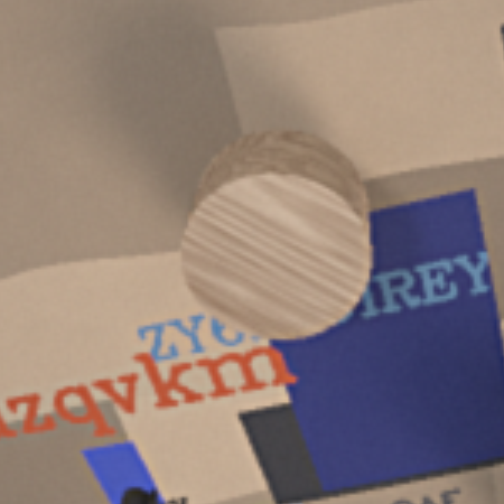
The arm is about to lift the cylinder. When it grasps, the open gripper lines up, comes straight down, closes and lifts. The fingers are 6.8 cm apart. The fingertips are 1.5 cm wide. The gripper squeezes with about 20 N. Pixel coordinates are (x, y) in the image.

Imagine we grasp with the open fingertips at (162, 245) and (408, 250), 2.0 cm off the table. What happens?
It's held firmly, and lifts cleanly.
